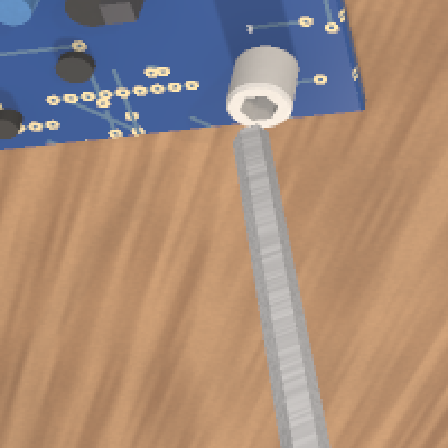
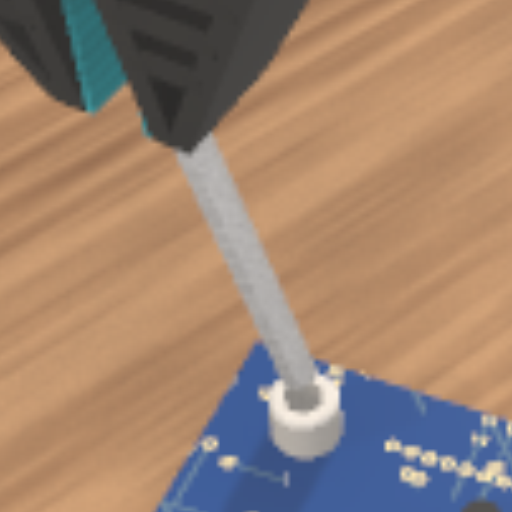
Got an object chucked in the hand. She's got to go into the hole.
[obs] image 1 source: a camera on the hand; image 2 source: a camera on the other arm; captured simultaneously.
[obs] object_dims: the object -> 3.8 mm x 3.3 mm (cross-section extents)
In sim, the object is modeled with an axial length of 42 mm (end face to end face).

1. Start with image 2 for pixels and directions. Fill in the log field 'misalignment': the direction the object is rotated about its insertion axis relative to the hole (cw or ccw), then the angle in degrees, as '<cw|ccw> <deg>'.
cw 7
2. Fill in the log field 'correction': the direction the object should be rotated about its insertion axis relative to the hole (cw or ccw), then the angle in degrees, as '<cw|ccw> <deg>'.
ccw 7
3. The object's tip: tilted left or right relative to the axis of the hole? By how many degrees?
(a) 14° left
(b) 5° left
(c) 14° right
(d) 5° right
c
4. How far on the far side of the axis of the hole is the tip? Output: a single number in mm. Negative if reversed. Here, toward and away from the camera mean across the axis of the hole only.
0
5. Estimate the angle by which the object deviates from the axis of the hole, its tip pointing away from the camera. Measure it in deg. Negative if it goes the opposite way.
-11
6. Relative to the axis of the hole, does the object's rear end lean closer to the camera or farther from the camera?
farther
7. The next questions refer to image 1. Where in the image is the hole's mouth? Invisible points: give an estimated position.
(258, 108)
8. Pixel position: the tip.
(250, 135)
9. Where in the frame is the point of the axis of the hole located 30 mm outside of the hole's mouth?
(196, 412)
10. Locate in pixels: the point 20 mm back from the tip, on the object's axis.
(282, 316)
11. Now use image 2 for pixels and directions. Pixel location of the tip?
(301, 378)
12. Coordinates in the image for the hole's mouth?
(303, 397)
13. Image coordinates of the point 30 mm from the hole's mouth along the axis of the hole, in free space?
(282, 189)
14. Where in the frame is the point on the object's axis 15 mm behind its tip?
(249, 265)
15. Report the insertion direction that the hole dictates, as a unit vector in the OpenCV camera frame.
[0.00, 0.59, 0.81]
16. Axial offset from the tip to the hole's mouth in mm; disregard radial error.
4 mm
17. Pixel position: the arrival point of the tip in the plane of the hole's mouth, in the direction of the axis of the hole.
(303, 401)
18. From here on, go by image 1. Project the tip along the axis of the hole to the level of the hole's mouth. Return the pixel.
(256, 105)
